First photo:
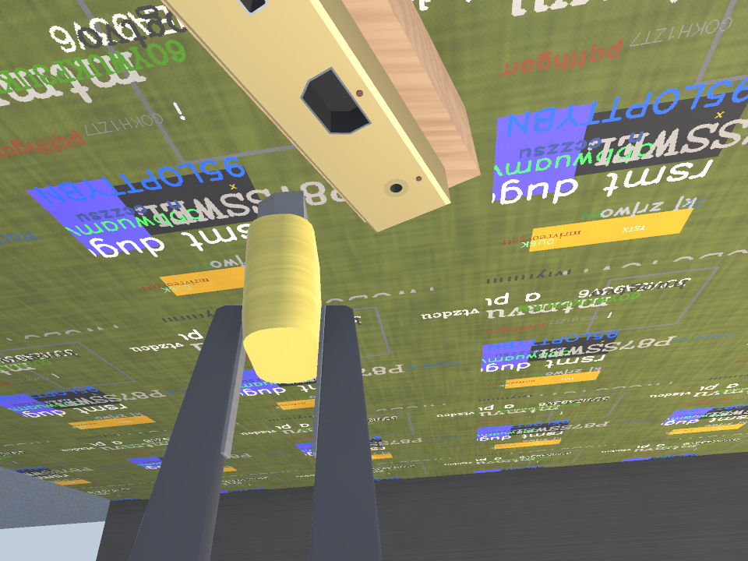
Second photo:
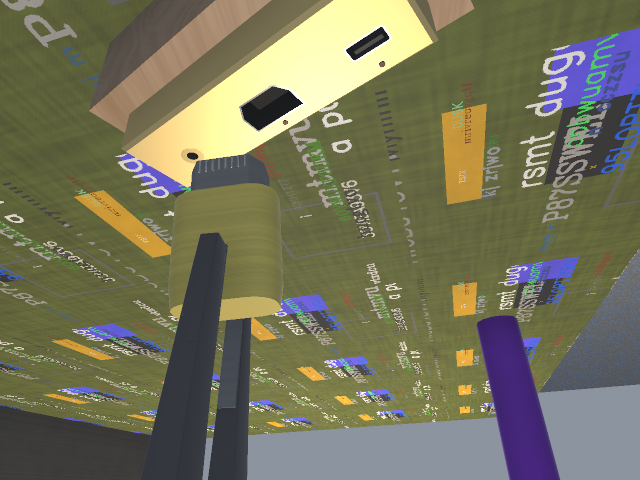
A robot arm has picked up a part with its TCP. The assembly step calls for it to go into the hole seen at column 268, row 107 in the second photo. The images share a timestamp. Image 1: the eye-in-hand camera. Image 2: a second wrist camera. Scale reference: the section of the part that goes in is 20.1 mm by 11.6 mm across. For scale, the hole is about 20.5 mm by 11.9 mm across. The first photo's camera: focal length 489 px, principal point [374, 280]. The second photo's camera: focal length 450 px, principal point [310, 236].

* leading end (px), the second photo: [228, 169]
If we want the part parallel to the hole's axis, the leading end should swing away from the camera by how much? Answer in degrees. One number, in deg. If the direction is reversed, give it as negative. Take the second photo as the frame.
3
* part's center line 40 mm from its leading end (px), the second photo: [226, 308]
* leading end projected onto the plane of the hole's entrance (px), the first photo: [292, 129]
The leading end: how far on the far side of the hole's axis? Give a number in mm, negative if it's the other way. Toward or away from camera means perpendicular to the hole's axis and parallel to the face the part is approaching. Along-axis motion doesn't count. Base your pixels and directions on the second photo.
-10
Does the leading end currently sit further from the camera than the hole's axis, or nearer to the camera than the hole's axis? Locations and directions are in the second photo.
nearer
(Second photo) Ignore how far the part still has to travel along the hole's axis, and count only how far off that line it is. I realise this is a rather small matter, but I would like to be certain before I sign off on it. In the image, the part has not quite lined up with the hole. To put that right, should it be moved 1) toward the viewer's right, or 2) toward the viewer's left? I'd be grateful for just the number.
1
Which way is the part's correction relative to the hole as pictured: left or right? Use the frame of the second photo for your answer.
Right
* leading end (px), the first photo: [285, 219]
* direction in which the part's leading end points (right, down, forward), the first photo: [-0.10, -0.81, 0.58]
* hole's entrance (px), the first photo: [333, 106]
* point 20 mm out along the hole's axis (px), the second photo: [267, 152]
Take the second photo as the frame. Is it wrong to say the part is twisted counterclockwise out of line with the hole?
Yes
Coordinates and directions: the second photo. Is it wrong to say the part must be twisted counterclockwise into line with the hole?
No
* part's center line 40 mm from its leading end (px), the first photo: [285, 356]
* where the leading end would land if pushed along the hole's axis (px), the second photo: [236, 79]
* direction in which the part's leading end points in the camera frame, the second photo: [-0.07, -0.89, 0.46]
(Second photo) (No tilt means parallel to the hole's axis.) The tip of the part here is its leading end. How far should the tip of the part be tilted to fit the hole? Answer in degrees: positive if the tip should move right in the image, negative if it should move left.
+3°
